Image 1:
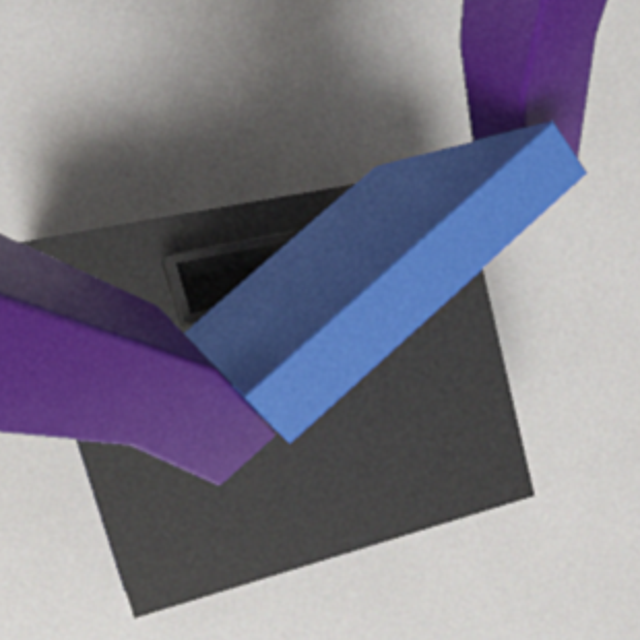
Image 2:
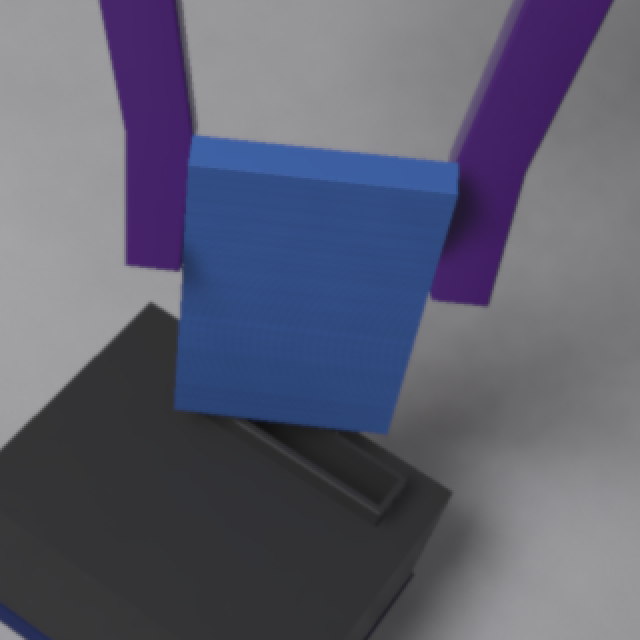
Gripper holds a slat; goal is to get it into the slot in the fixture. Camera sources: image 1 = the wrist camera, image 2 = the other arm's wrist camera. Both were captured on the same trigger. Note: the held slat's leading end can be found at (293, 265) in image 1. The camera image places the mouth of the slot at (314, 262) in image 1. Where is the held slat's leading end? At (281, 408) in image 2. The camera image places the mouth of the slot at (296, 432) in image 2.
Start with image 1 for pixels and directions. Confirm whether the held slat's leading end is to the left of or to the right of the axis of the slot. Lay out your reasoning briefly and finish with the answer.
Tip at (293, 265), slot at (314, 262)
Gap along the axis ≈ 4.5 mm
Pushed straight in, it lands at (289, 268)
Its miss has a component of 25.5 px left
Scale that way ≈ 5.76 px/mm
Offset = 25.5 / 5.76 = 4.4 mm
Answer: left

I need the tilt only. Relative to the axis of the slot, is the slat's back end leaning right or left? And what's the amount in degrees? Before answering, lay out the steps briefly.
Tip at (293, 265)
50 mm back along its center line: (364, 273)
If it were straight, that would be at (366, 218)
The difference has a component of 2.2 px left
At about 7.73 px/mm, that's 2.2 / 7.73 = 0.3 mm
Its back end leans asin(0.3 / 50) = 0° that way
Answer: 0 degrees

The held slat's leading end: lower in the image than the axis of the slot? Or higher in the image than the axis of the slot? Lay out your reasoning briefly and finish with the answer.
Tip at (293, 265), slot at (314, 262)
Gap along the axis ≈ 4.5 mm
Pushed straight in, it lands at (289, 268)
Its miss has a component of 7.3 px toward the bottom of the picture
Scale that way ≈ 5.82 px/mm
Offset = 7.3 / 5.82 = 1.3 mm
Answer: lower

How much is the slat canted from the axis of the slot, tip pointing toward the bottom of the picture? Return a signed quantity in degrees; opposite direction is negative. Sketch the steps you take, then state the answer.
Tip at (293, 265)
50 mm back along its center line: (364, 273)
If it were straight, that would be at (366, 218)
The difference has a component of 54.3 px toward the bottom of the picture
At about 8.02 px/mm, that's 54.3 / 8.02 = 6.8 mm
Its back end leans asin(6.8 / 50) = 8° that way, so its tip points toward the top of the picture
Answer: -8

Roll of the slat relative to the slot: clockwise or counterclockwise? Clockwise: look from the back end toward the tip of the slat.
counterclockwise

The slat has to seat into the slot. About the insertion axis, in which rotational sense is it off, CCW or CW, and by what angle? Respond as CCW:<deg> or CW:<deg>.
CCW:29
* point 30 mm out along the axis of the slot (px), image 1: (354, 238)
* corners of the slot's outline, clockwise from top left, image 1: (175, 262), (429, 214), (440, 261), (190, 313)
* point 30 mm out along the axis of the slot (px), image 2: (327, 342)
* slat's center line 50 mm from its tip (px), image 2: (307, 260)
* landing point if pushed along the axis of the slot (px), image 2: (277, 421)
